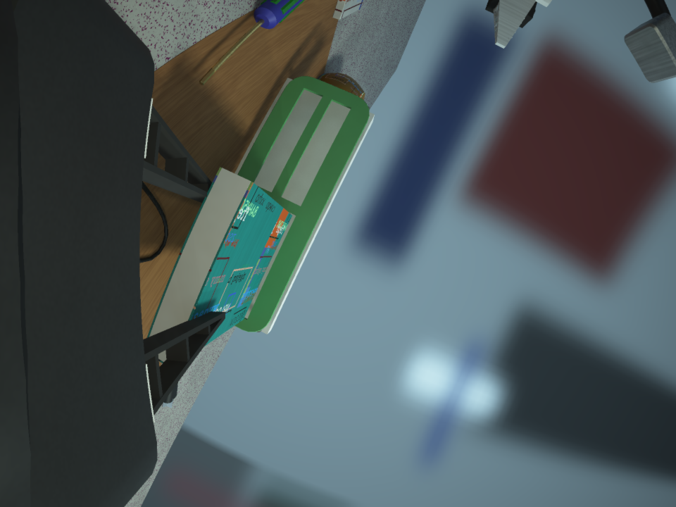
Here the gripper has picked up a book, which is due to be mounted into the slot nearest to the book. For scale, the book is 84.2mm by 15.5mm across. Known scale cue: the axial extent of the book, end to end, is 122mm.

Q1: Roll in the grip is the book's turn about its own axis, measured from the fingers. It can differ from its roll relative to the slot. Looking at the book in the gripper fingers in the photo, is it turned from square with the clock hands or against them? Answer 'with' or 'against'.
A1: with
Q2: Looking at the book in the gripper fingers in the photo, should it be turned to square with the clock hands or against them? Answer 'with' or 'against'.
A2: against
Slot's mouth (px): (260, 263)
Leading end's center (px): (257, 263)
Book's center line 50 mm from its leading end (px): (239, 265)
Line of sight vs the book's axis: 13°
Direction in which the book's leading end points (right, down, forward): [-0.01, 0.01, 1.00]
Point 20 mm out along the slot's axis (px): (254, 264)
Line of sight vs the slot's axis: 12°
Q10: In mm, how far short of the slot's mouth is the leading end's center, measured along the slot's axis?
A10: Unclear from nearly end-on: roughly 0 to 26 mm. A look from the side would help.
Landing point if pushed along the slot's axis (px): (258, 263)
